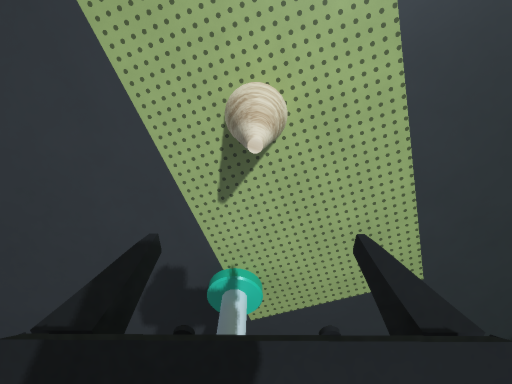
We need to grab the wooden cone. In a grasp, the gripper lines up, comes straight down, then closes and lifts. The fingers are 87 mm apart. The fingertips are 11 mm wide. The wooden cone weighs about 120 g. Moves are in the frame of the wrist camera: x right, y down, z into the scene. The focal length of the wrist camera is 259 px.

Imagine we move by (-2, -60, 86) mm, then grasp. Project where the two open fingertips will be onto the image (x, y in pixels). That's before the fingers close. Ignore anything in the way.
(198, 143) and (309, 143)

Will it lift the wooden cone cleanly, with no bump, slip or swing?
Yes.

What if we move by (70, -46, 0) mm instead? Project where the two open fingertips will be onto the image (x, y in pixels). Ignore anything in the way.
(316, 139) and (511, 140)

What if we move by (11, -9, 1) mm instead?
(185, 222) and (377, 222)

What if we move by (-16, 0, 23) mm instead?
(145, 233) and (308, 234)
